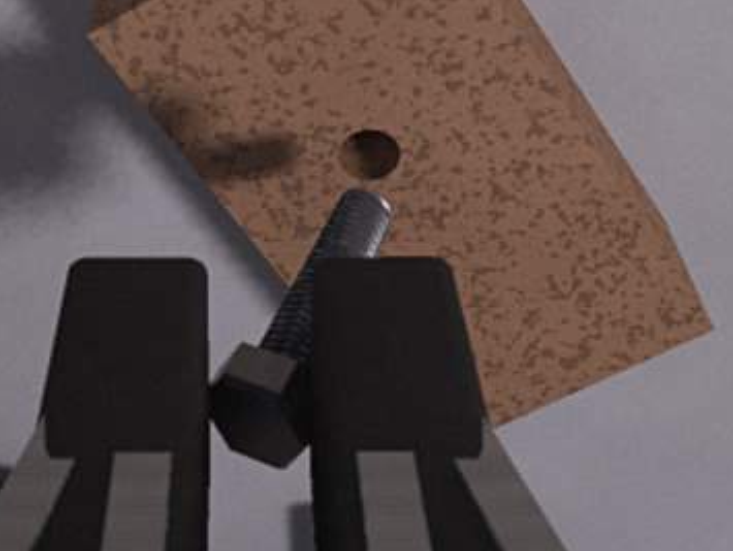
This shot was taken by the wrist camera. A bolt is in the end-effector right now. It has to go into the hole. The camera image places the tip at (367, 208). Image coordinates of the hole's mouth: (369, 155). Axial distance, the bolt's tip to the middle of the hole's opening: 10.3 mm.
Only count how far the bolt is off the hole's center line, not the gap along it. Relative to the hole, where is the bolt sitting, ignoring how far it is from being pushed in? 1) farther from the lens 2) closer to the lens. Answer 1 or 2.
2
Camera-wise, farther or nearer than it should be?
Nearer
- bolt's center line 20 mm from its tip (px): (273, 384)
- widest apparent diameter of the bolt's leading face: 56 px
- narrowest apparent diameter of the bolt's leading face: 38 px
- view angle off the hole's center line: 38.8°
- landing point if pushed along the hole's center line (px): (357, 134)
